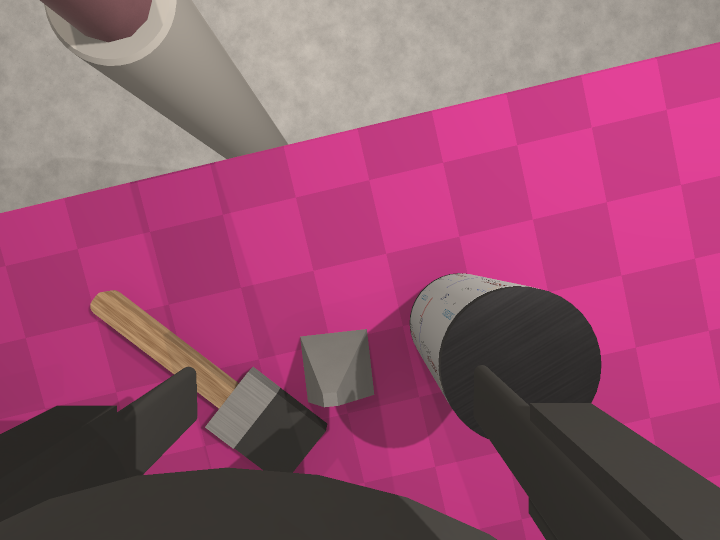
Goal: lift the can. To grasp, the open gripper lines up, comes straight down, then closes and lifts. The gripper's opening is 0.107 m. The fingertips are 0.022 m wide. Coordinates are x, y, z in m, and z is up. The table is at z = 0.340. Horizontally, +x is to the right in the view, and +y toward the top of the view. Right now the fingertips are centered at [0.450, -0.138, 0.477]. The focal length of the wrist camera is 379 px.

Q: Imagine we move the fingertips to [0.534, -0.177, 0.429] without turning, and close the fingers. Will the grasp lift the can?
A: No.

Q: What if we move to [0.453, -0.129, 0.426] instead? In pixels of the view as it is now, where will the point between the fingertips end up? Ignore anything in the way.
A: [346, 340]
